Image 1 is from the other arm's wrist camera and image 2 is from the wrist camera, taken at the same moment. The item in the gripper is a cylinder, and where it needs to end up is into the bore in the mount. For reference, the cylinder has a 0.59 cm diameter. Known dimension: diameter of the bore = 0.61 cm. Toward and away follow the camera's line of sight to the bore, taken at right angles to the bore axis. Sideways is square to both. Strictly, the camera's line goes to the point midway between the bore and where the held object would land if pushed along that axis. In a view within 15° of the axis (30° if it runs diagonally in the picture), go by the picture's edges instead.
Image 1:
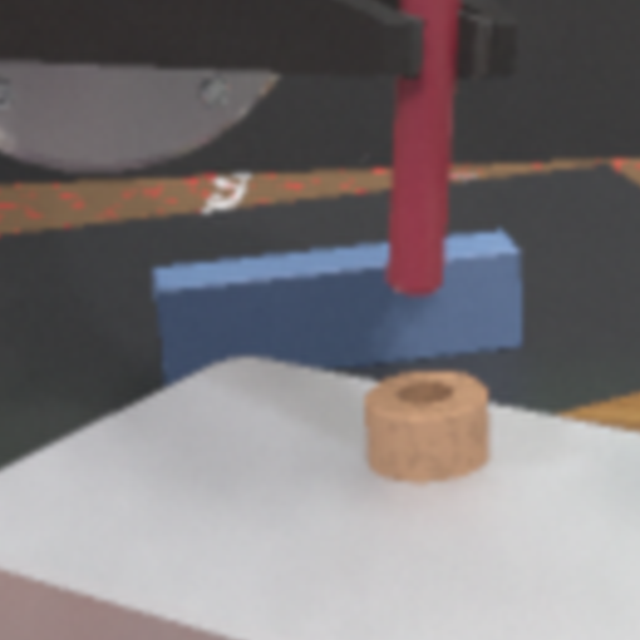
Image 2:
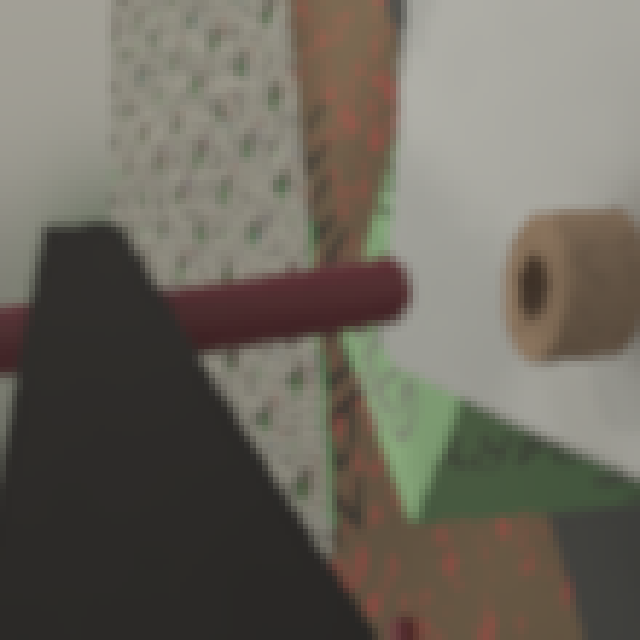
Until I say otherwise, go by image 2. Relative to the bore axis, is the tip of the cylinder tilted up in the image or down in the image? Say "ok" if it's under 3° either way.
up
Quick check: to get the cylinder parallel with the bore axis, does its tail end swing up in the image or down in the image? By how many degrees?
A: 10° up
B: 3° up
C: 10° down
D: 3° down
A
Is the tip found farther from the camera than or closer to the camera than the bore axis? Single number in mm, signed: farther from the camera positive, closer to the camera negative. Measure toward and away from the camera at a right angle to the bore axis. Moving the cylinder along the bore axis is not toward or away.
-0.4
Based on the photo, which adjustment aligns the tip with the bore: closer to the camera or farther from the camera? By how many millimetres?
0.4 mm farther
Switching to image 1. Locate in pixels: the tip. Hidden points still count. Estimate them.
x=414, y=291
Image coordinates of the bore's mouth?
x=425, y=392
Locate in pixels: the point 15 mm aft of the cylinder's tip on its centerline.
x=422, y=146
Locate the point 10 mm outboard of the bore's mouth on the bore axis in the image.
x=420, y=302
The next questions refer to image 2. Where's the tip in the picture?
x=404, y=286
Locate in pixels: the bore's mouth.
x=532, y=287
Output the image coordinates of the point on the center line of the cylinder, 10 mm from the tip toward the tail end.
x=282, y=307
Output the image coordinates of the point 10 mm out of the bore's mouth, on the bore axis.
x=418, y=292
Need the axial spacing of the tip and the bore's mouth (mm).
11.4
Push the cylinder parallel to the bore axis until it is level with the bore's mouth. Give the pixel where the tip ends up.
x=534, y=282
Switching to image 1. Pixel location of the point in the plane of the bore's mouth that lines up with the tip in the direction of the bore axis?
x=420, y=394
